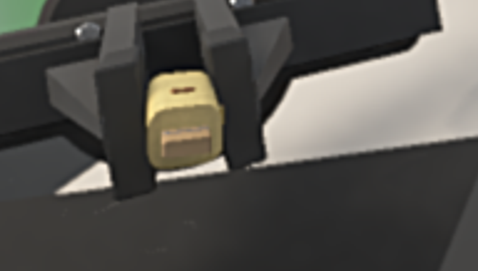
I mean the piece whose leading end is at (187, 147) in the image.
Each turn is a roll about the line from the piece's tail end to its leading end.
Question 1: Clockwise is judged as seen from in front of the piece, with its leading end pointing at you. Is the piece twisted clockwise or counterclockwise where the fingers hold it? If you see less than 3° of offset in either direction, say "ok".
Clockwise
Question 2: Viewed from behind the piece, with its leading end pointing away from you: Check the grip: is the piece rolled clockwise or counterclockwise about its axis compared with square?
Counterclockwise
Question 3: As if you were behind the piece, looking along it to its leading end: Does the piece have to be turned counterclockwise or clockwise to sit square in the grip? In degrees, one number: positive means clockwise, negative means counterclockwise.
8
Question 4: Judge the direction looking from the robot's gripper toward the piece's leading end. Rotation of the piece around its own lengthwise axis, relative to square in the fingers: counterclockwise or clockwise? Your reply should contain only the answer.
Counterclockwise
